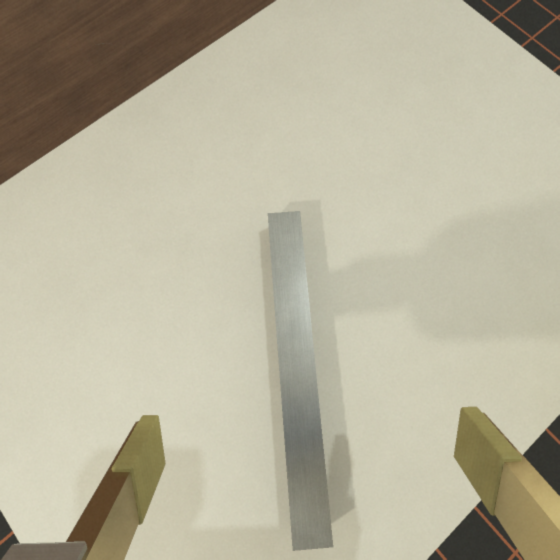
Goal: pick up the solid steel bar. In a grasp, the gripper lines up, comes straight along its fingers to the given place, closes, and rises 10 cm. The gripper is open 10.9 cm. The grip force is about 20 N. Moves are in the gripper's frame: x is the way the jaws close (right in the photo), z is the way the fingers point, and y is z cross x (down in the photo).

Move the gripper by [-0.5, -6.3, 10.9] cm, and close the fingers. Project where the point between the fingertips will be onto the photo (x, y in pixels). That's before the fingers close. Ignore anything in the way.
[285, 228]

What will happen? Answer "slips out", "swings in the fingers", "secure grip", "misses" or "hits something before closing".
misses
